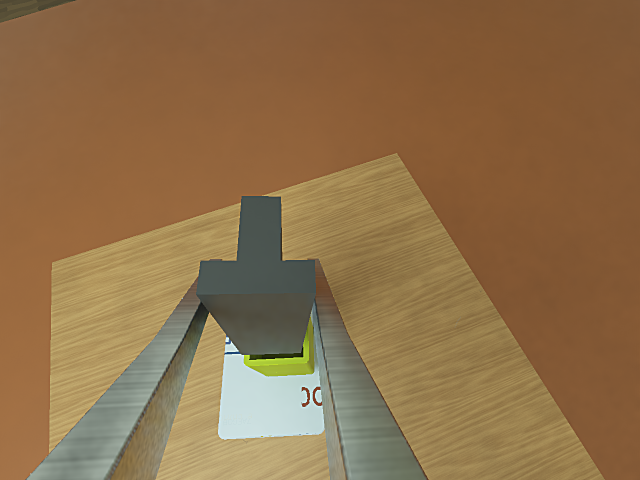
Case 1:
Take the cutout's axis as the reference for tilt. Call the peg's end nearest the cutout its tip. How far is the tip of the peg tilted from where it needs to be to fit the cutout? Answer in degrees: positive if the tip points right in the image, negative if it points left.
-7°
